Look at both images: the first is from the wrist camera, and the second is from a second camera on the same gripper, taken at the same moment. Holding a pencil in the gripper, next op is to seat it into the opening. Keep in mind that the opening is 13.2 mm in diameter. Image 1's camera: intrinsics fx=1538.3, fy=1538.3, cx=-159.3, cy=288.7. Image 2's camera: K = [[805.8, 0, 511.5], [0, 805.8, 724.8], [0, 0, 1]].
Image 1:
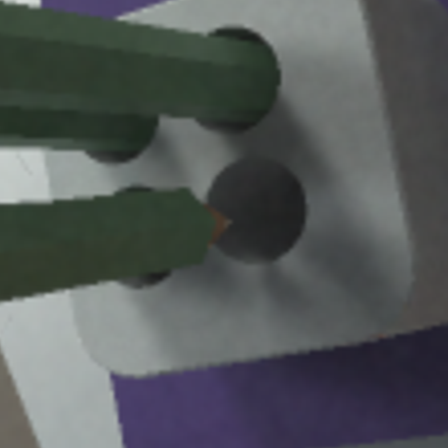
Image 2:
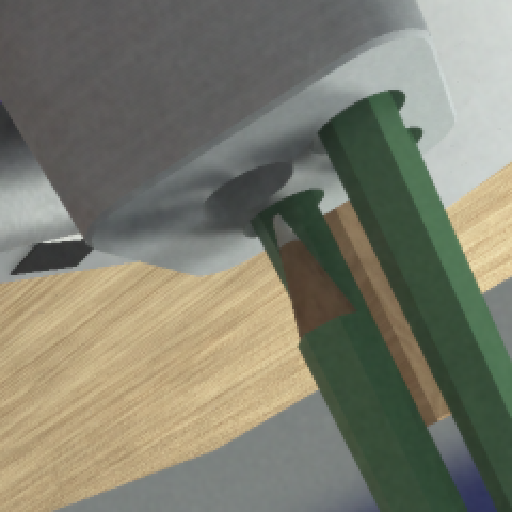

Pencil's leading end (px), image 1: (226, 222)
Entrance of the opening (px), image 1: (254, 210)
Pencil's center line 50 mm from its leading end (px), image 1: (9, 254)
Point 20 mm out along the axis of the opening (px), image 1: (179, 213)
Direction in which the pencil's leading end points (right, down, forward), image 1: [0.61, -0.09, 0.79]
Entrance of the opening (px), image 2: (247, 191)
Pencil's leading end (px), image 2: (276, 216)
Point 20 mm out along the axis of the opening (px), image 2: (328, 349)
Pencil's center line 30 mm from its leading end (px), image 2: (386, 445)
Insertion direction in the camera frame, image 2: [-0.43, -0.83, -0.36]
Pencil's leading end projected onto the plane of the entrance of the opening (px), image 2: (258, 182)
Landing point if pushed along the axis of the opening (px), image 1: (240, 221)
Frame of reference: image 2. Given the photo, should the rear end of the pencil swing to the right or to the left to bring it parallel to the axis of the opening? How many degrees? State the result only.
Right, 1 degree
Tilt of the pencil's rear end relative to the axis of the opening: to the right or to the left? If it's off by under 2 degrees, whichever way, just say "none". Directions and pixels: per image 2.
none
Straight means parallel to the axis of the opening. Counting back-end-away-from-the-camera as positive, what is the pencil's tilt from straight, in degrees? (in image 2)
-2 degrees
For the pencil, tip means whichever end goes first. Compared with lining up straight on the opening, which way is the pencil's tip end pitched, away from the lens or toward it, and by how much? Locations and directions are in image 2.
Away from the lens, 2°
